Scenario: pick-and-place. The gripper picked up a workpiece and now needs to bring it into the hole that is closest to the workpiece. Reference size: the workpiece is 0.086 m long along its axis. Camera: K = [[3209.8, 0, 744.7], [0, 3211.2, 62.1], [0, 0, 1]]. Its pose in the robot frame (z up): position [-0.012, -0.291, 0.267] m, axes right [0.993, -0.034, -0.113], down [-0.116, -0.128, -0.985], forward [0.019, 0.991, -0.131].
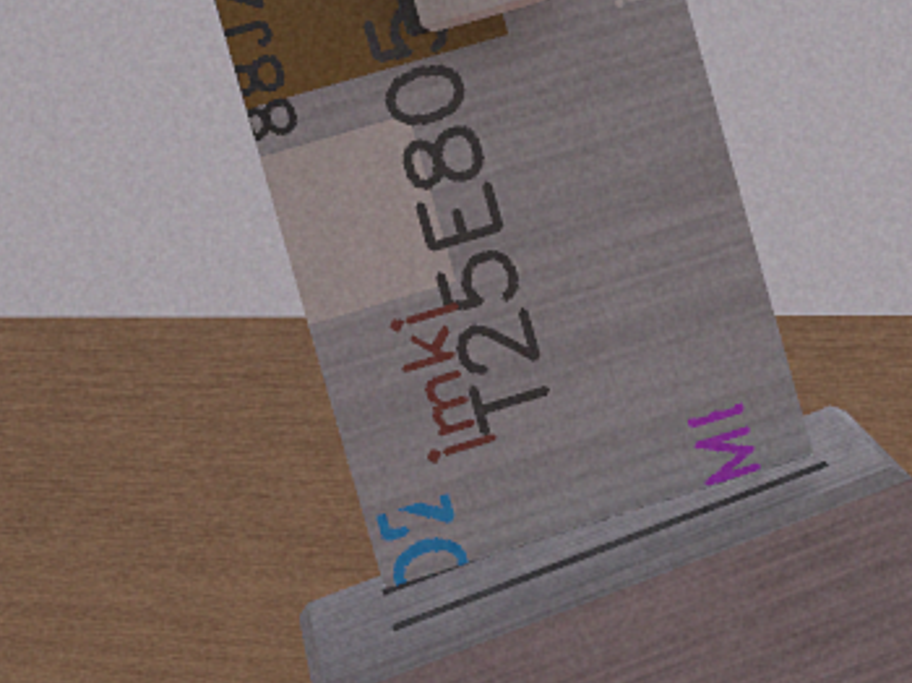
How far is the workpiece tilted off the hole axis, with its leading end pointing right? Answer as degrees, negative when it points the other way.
-3
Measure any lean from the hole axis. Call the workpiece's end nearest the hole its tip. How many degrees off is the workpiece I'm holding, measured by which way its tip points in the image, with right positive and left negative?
-3°
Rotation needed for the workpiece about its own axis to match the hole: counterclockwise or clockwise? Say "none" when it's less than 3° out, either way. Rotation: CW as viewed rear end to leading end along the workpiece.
none
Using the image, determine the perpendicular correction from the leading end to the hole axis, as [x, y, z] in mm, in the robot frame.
[0.1, 1.5, 0.1]
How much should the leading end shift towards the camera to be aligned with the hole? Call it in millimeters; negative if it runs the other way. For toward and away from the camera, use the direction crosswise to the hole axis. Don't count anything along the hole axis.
-1.4
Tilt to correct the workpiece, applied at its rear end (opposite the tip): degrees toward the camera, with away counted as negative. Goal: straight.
6°
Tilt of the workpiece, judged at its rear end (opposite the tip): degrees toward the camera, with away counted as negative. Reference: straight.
-6°
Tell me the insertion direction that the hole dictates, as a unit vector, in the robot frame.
[0.20, 0.03, -0.98]
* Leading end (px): (601, 520)
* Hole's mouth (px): (612, 545)
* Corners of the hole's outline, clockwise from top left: (391, 624), (824, 460), (829, 466), (393, 631)
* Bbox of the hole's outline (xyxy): [391, 460, 829, 631]
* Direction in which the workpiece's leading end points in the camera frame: [0.27, 0.96, 0.06]
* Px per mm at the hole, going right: 8.3
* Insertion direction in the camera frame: [0.31, 0.94, 0.16]
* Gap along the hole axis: 3.7 mm
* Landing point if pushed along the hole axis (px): (611, 549)
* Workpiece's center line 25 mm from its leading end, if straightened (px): (534, 329)
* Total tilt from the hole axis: 6°
